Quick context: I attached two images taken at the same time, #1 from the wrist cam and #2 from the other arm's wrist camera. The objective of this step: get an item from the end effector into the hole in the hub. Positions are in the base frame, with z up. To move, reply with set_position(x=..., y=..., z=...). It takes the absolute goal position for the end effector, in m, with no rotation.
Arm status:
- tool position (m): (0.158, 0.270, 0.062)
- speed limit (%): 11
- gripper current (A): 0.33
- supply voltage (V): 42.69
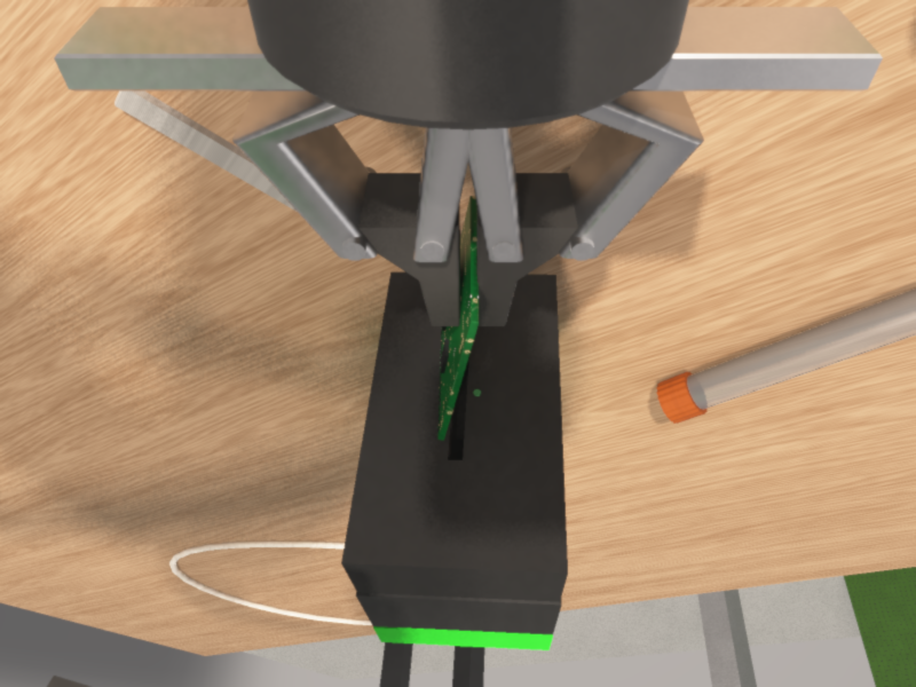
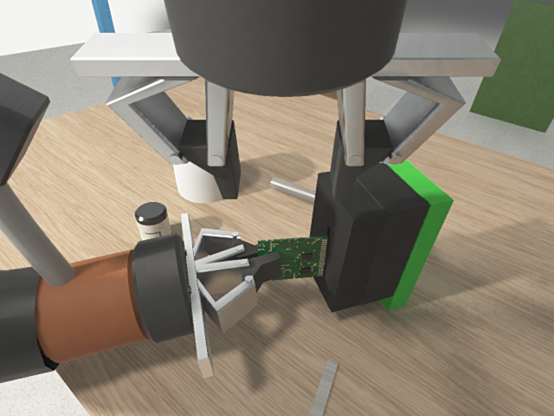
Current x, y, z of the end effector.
(0.158, 0.270, 0.062)
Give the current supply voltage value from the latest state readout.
42.69 V
